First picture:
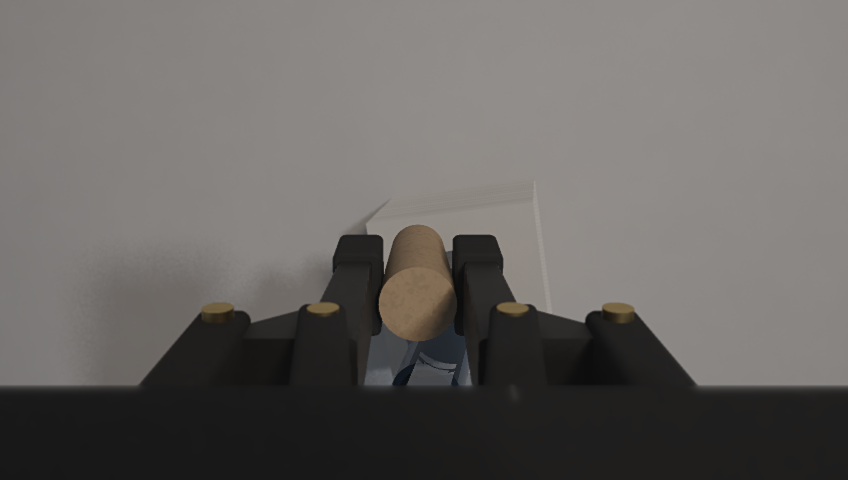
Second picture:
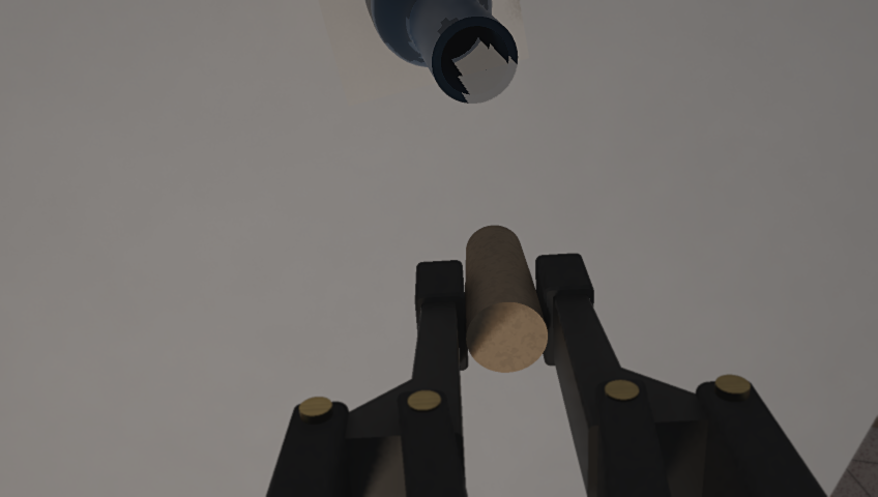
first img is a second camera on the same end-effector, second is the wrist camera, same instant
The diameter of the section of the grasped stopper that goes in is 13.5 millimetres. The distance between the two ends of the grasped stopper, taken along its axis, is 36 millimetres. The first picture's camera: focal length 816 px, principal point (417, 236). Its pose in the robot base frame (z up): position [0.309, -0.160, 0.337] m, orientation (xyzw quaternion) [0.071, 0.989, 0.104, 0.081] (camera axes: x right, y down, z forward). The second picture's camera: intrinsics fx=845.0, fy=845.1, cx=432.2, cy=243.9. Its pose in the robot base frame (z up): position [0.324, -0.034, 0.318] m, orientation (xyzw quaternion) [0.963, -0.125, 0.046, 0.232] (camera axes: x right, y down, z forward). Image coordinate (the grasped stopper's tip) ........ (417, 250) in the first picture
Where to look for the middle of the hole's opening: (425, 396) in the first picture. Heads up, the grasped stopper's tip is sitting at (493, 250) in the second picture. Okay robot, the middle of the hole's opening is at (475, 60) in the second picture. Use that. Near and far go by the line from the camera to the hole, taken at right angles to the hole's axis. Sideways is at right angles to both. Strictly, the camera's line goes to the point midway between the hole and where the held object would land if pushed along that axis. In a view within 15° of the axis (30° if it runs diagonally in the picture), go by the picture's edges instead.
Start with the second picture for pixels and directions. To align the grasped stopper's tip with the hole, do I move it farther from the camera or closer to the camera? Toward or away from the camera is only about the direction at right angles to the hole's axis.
closer
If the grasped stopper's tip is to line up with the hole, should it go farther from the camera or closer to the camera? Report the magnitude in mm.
closer, 35.5 mm
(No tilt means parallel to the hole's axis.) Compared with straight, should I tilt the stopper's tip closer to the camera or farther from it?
Closer to the camera.
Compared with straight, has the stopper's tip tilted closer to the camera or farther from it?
Farther from the camera.
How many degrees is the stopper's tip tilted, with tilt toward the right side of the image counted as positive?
7°
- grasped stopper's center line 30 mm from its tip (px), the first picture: (417, 293)
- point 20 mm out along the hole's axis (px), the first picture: (413, 433)
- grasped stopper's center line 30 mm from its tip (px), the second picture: (504, 319)
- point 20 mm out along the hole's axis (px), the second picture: (496, 87)
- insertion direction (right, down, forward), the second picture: [-0.15, -0.44, 0.89]
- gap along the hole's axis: 8.4 mm
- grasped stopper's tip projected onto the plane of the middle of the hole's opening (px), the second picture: (485, 233)
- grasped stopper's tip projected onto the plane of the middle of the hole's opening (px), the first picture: (423, 241)
